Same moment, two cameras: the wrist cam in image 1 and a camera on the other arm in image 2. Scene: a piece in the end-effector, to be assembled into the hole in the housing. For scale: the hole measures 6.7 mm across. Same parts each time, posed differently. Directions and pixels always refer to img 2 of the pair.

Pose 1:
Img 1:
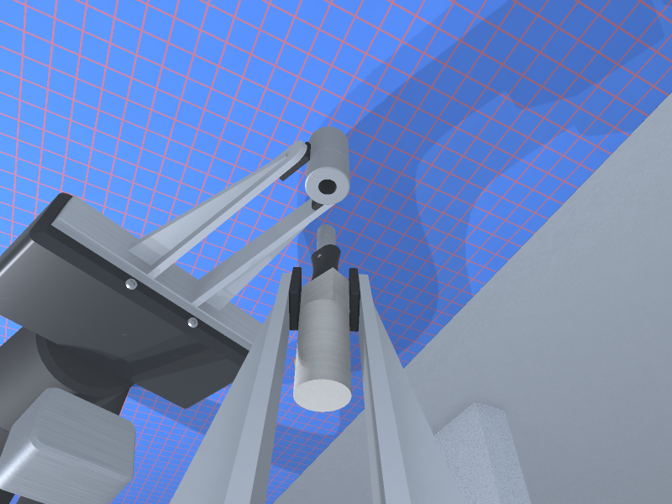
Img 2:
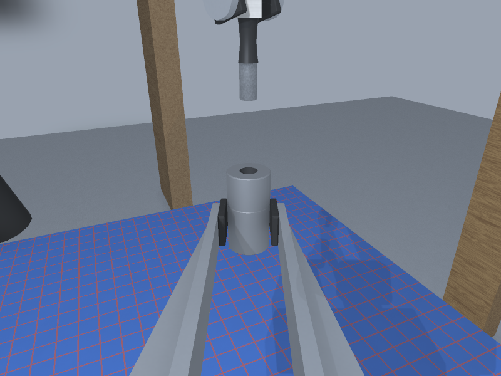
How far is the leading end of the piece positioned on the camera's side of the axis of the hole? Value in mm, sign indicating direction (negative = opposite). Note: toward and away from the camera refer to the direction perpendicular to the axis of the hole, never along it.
0.0
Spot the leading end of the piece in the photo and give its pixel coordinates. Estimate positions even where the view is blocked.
[248, 99]
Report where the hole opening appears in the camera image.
[248, 170]
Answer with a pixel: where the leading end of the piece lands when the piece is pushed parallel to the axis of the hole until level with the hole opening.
[248, 170]

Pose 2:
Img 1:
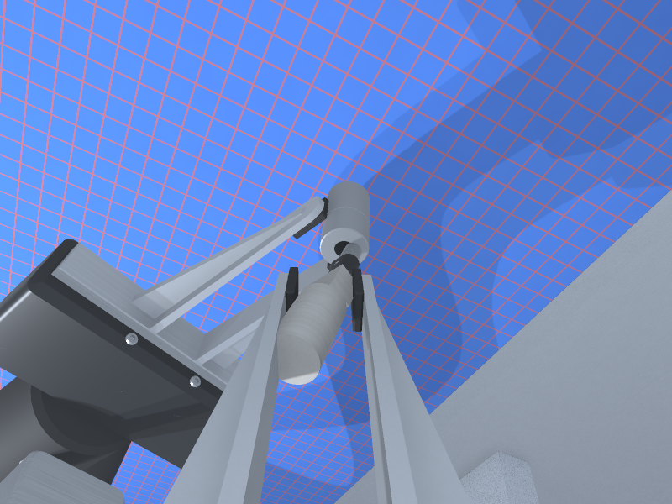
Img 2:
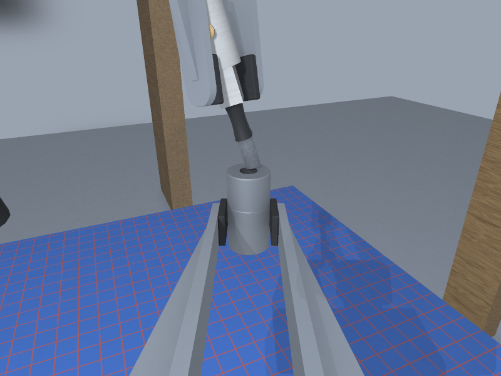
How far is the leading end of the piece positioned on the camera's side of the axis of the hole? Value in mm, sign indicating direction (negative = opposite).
-2.5
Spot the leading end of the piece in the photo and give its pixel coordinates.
[253, 165]
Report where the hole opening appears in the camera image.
[248, 170]
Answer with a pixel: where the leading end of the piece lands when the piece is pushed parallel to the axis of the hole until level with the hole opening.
[253, 168]

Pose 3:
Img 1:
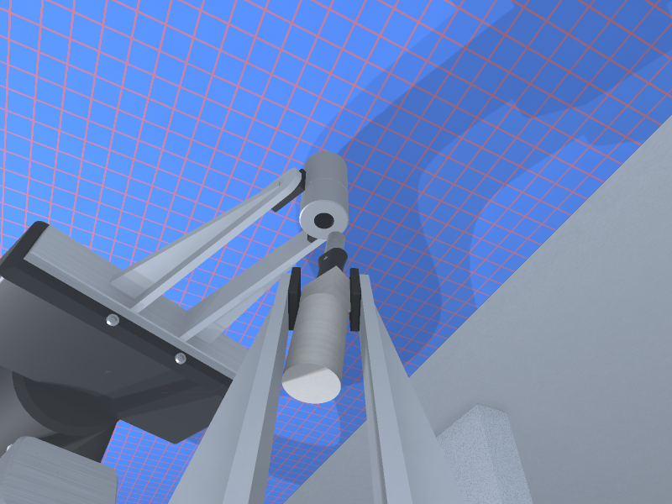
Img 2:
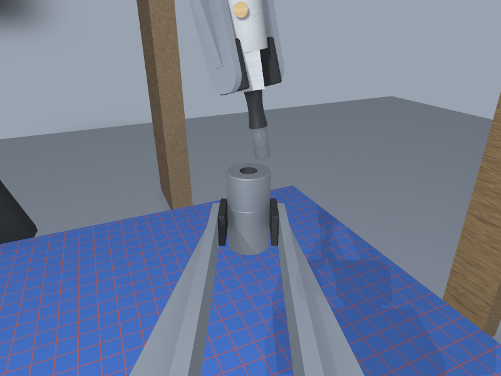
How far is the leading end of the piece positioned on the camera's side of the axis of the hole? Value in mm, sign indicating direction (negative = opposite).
-1.0
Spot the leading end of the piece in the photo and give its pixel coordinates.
[262, 156]
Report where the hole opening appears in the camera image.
[248, 170]
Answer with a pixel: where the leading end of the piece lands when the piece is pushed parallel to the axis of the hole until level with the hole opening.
[262, 169]
